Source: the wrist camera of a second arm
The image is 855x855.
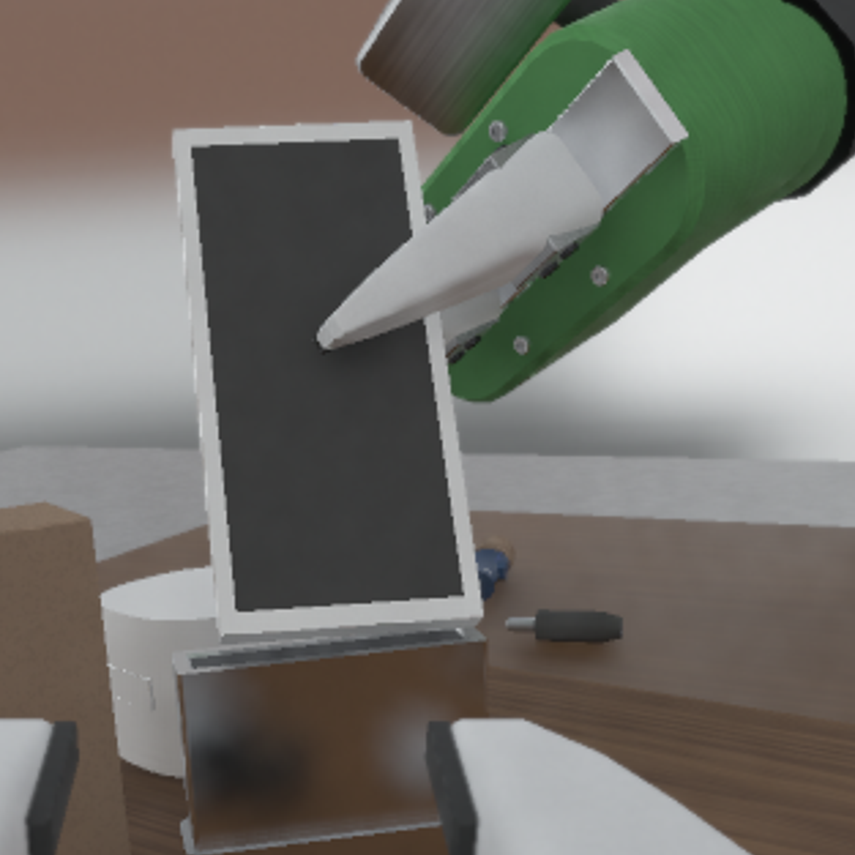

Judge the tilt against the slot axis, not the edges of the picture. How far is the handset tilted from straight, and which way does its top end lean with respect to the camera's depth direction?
33 degrees, top end away from the camera
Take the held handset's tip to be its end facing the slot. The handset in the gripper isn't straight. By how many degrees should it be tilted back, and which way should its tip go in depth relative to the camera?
33°, tip away from the camera
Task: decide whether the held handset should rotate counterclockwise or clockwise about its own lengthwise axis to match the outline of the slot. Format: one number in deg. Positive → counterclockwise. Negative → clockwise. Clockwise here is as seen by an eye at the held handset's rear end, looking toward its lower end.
1
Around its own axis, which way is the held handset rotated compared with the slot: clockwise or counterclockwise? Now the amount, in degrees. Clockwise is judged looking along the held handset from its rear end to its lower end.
clockwise, 1°
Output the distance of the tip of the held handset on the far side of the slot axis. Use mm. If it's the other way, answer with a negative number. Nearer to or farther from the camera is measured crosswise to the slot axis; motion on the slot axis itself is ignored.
0.7
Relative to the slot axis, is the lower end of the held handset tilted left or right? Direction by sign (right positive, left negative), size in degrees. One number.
3
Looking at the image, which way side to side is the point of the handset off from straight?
Right
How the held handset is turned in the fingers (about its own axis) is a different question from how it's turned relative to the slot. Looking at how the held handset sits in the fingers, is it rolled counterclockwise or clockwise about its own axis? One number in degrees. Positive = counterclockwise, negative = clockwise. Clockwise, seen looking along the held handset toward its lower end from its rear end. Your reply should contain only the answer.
-19
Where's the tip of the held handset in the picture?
(351, 631)
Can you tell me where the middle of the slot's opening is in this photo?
(327, 646)
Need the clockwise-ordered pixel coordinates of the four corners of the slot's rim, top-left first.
(189, 654), (454, 625), (466, 637), (193, 667)
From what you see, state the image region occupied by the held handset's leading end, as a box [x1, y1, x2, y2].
[219, 616, 483, 645]
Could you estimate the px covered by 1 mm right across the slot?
4.5
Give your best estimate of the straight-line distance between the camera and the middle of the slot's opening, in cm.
28.4 cm
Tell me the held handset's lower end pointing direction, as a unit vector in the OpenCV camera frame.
[0.10, 0.97, -0.24]
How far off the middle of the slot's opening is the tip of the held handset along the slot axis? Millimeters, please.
2.9 mm
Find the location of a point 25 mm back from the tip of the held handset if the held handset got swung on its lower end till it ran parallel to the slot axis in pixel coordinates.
(345, 519)
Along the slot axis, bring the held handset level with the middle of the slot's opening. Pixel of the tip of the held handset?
(351, 643)
